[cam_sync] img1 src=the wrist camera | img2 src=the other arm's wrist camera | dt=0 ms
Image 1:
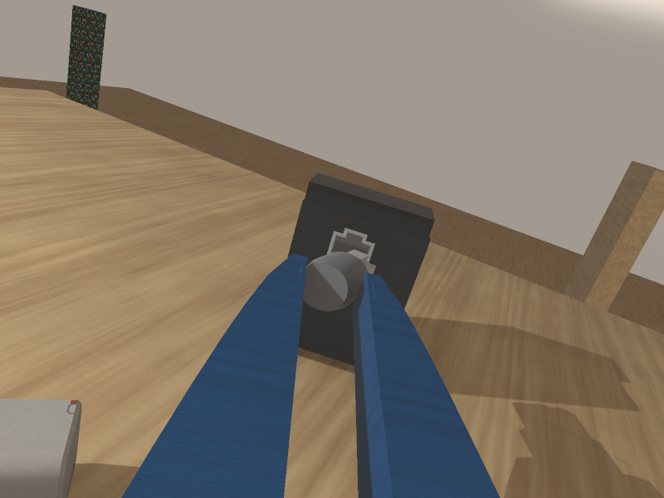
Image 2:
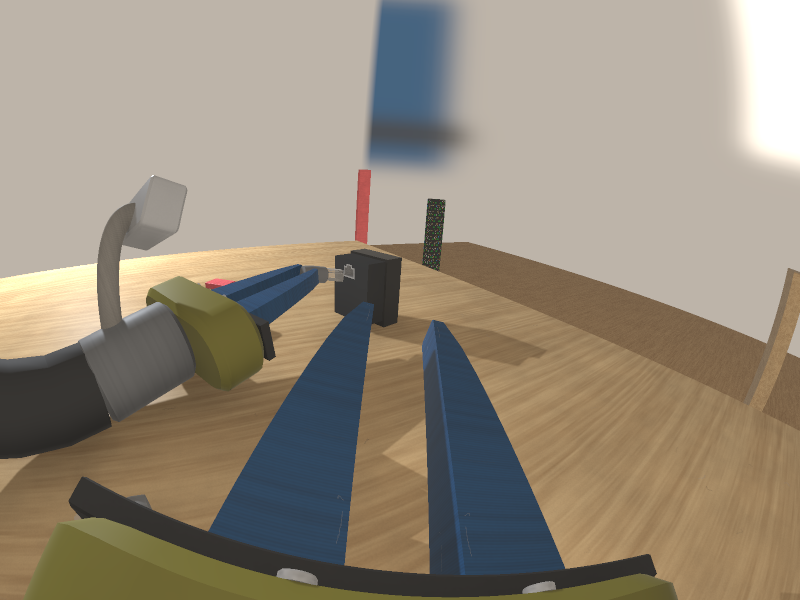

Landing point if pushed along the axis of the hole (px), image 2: [351, 274]
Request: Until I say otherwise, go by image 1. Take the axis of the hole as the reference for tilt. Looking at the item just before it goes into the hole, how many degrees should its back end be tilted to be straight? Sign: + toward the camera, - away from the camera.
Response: -11°
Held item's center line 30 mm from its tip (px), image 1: [328, 283]
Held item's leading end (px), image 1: [355, 268]
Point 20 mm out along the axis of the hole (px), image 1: [343, 271]
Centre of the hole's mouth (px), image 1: [350, 250]
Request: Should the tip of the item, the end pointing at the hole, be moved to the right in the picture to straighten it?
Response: No
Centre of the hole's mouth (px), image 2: [349, 272]
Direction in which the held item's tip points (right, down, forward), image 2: [0.78, 0.04, 0.62]
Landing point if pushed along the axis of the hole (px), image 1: [358, 255]
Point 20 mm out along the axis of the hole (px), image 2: [330, 275]
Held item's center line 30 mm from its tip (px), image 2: [308, 273]
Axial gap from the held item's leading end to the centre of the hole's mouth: 0.0120 m
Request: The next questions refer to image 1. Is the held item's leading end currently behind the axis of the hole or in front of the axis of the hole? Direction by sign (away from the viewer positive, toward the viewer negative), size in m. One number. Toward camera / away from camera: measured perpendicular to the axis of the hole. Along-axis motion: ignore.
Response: 0.0011
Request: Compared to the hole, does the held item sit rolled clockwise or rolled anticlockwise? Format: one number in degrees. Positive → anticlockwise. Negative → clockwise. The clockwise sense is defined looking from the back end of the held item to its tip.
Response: -2
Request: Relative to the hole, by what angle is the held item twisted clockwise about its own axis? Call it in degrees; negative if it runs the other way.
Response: 2
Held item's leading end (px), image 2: [340, 276]
